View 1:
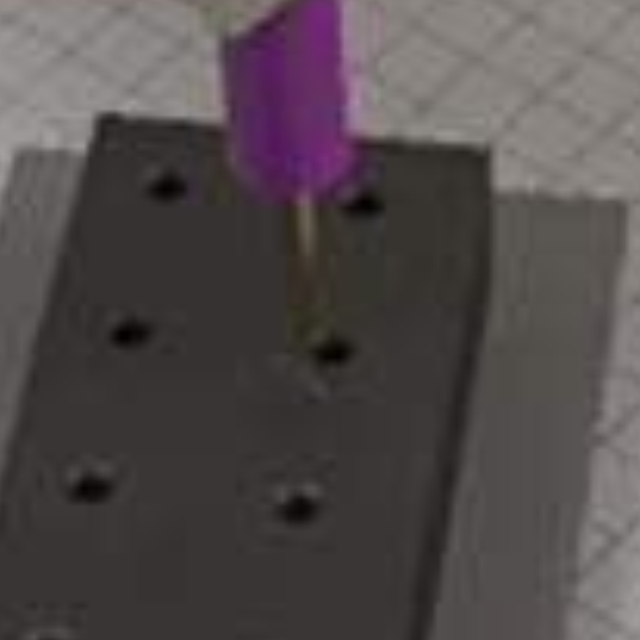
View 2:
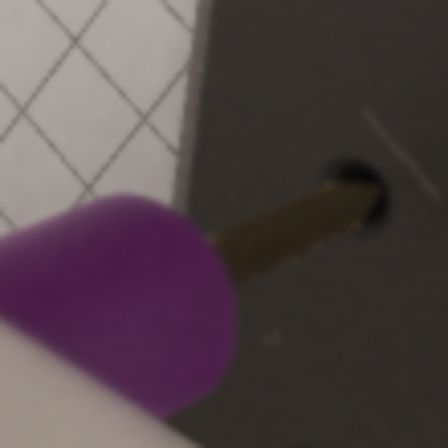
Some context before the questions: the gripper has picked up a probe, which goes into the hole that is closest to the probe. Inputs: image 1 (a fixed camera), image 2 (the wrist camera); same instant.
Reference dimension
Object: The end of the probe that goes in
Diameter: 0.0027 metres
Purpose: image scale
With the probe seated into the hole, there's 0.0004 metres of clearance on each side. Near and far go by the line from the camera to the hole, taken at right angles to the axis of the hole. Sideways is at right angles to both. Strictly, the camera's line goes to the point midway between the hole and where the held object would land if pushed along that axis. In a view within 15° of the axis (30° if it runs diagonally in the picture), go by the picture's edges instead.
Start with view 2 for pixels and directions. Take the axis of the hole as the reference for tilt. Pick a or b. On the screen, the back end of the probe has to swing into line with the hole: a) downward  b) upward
b
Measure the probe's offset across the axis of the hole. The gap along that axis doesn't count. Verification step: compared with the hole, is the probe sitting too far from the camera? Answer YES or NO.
NO
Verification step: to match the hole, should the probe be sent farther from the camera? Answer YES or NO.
YES
